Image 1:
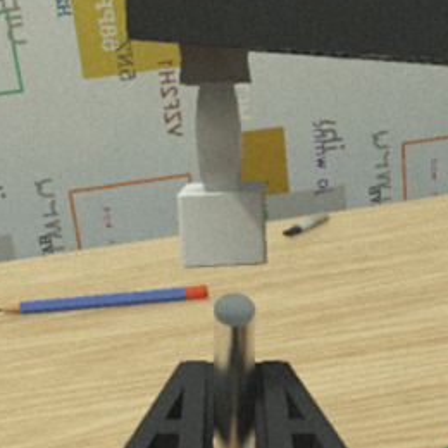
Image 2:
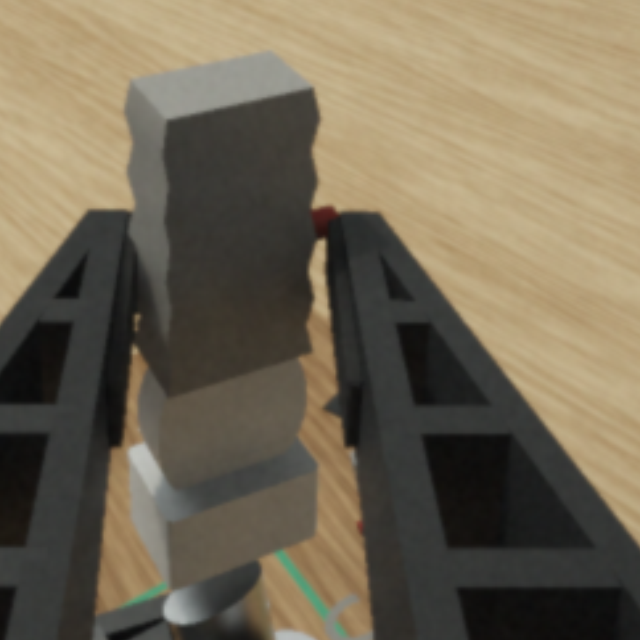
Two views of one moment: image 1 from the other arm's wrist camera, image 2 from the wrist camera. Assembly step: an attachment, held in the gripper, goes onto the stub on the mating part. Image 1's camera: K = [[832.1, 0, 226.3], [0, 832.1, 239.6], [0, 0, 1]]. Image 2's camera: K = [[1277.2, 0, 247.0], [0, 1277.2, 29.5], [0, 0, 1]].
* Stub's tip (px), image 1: (234, 308)
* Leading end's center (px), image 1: (226, 255)
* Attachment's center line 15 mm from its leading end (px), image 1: (221, 150)
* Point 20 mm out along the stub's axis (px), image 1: (235, 173)
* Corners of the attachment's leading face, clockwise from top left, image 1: (191, 246), (266, 243), (267, 264), (180, 268)
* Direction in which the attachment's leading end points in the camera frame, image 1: [0.05, 0.99, 0.16]
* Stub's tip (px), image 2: (213, 589)
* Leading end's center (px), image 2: (223, 527)
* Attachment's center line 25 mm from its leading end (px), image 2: (222, 342)
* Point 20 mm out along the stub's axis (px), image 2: (185, 469)
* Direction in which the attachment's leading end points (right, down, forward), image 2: [0.00, 0.91, 0.41]
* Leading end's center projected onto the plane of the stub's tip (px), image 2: (232, 568)
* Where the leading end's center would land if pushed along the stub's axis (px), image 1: (226, 300)

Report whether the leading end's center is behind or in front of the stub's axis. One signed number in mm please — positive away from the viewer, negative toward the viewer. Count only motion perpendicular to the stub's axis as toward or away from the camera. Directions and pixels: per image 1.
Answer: 3

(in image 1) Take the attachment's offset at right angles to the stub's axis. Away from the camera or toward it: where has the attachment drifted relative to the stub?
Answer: Away from it

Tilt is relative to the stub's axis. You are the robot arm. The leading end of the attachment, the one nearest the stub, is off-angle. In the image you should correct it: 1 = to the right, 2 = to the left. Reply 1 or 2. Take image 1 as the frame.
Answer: 2

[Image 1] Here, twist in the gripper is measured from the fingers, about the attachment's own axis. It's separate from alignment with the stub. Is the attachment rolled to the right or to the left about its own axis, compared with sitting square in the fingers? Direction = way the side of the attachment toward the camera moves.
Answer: Right

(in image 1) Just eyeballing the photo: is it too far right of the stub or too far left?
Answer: It's too far left.

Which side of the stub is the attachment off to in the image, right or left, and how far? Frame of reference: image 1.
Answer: Left, 1 mm

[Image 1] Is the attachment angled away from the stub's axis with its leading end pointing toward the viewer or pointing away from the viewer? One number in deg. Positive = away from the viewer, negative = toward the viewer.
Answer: -10

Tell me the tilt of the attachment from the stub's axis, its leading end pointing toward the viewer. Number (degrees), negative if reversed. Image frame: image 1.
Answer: 10

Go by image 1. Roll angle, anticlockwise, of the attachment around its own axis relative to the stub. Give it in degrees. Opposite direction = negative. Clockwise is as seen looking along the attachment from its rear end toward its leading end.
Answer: -2

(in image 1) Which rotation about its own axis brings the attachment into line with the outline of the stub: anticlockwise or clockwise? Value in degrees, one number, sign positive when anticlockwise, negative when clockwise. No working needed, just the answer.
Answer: 2

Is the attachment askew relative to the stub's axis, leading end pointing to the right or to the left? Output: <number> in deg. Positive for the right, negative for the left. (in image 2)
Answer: -9

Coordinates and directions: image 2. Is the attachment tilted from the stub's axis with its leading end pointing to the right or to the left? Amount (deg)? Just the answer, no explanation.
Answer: 9° left
